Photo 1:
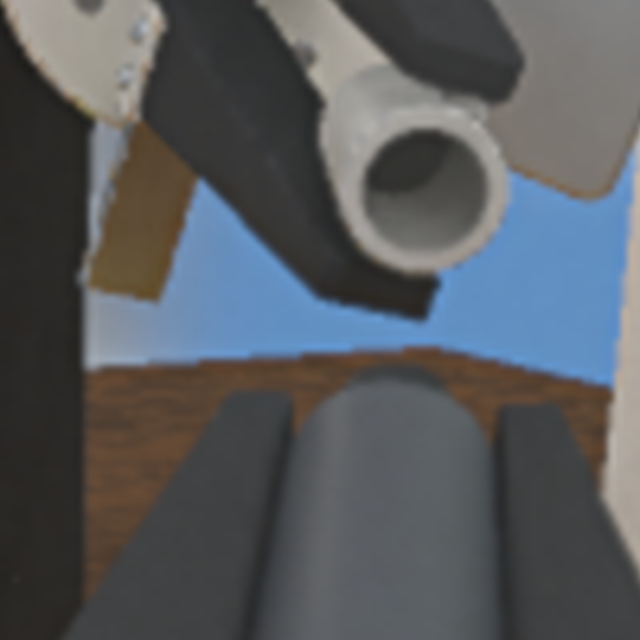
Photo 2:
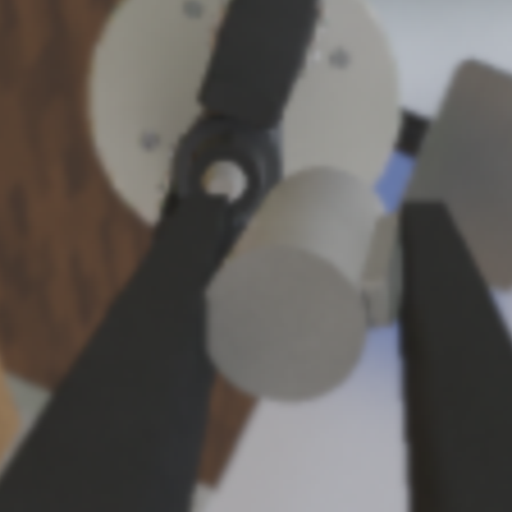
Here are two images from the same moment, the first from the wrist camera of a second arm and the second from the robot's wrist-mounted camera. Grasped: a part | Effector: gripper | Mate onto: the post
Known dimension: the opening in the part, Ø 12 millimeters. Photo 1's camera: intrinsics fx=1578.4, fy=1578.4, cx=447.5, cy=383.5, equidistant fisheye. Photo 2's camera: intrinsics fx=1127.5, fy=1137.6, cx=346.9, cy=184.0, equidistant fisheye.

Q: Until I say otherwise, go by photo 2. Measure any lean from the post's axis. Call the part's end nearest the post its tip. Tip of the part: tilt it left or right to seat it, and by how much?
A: Left by 9°

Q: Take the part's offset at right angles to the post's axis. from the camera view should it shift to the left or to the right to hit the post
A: to the left

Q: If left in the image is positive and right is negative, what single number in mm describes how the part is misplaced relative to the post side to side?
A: -12.9 mm

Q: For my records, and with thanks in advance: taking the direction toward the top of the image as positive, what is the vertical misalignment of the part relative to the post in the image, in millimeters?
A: -2.9 mm

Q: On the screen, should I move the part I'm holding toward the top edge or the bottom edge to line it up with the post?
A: top

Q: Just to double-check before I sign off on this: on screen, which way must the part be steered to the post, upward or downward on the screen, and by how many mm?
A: Upward, 2.9 mm

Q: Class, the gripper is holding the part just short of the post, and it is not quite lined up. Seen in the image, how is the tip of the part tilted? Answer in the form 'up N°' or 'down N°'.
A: up 5°

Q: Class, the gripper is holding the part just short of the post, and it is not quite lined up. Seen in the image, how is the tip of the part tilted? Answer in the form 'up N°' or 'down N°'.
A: up 5°

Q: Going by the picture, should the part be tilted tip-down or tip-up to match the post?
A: tip-down
